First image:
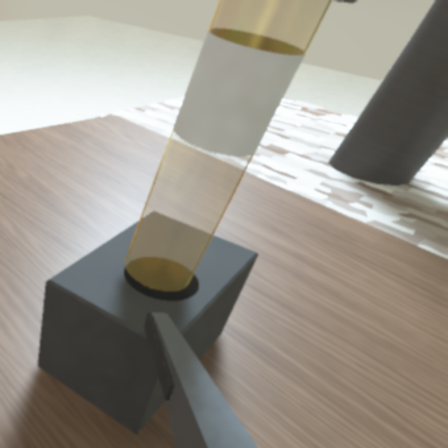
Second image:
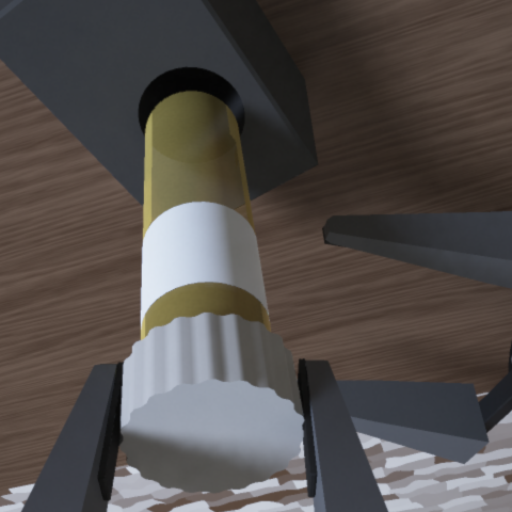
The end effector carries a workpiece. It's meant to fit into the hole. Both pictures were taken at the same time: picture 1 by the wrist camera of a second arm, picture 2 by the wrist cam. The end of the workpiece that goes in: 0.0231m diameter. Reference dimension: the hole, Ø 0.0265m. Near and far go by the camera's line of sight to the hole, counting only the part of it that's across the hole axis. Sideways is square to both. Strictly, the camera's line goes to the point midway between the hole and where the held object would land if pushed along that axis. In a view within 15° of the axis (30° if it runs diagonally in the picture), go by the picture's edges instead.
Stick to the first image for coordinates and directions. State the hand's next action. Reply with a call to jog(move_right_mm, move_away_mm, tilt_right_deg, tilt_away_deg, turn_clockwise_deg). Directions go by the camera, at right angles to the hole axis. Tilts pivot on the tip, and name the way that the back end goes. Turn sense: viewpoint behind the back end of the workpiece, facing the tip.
jog(2.2, 1.7, -6, 0, 0)
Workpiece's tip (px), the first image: (156, 271)
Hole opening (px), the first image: (161, 277)
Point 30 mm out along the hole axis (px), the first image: (185, 199)
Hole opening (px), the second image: (191, 117)
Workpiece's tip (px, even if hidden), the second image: (192, 134)
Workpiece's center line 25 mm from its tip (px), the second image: (196, 190)
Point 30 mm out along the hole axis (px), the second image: (189, 193)
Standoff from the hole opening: 2.8 mm
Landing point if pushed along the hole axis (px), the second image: (192, 127)
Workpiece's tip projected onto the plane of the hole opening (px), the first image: (154, 278)
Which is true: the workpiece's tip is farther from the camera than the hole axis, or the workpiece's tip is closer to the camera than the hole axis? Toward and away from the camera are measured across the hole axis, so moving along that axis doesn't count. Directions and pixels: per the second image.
Farther
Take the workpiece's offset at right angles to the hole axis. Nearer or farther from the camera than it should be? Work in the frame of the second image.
farther
